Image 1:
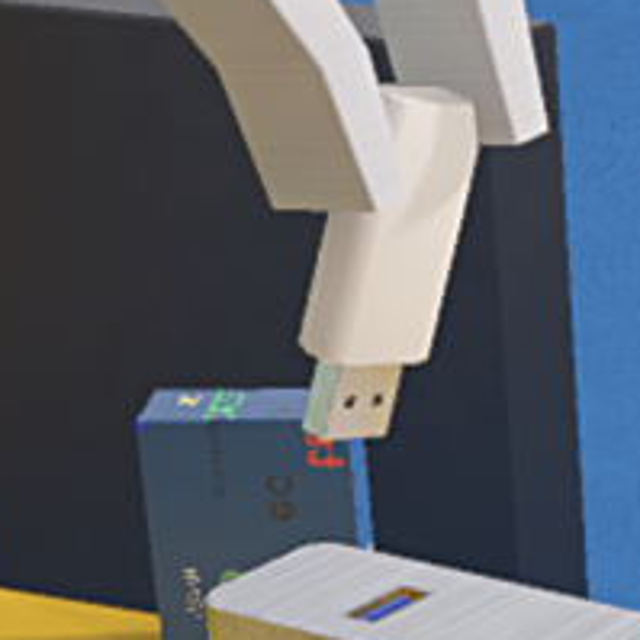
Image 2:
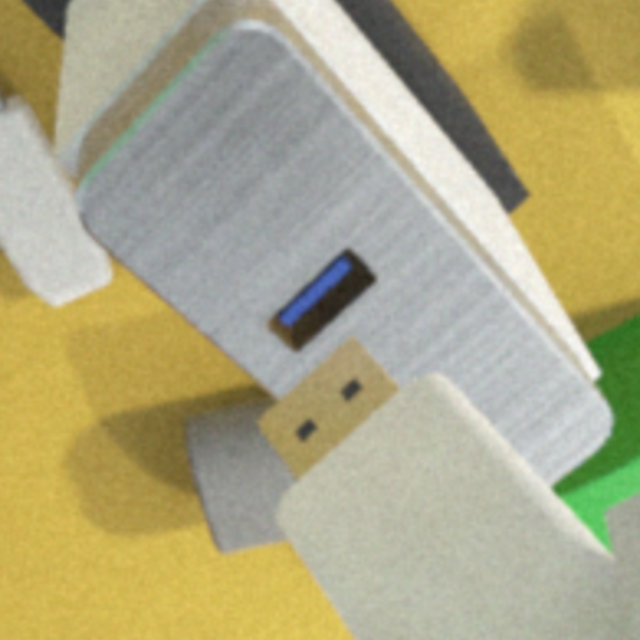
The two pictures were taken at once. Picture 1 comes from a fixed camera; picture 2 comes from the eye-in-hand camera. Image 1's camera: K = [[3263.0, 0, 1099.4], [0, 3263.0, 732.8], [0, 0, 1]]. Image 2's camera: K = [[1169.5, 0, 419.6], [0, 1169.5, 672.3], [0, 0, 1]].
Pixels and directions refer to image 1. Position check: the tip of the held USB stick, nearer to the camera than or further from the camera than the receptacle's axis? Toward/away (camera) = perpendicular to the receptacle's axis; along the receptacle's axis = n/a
Further
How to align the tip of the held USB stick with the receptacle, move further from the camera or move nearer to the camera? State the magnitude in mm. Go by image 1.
3 mm nearer
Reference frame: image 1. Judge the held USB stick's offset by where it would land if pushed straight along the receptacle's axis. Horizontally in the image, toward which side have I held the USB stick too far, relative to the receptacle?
The left.
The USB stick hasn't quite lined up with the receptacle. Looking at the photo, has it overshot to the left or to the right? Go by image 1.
It has overshot to the left.
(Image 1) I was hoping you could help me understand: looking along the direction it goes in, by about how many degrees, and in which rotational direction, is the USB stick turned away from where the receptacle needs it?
7° clockwise
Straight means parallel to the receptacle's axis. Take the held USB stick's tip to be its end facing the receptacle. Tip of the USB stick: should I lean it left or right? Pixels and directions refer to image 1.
Right.
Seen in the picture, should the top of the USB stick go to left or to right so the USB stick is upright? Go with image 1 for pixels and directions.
left
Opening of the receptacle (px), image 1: [388, 604]
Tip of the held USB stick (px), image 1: [343, 432]
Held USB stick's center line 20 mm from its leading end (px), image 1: [375, 299]
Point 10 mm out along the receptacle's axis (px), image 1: [382, 539]
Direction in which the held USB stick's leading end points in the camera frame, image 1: [-0.30, 0.89, 0.35]
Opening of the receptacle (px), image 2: [321, 301]
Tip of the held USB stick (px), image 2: [315, 391]
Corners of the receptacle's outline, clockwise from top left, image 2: [263, 324], [347, 245], [380, 278], [296, 355]
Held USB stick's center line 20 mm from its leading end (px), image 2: [414, 517]
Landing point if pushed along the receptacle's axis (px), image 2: [287, 272]
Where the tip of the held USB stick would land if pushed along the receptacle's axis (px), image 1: [358, 598]
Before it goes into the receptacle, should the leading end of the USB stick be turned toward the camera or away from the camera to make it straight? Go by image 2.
away
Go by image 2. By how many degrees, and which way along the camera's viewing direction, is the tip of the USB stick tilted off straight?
7° toward the camera
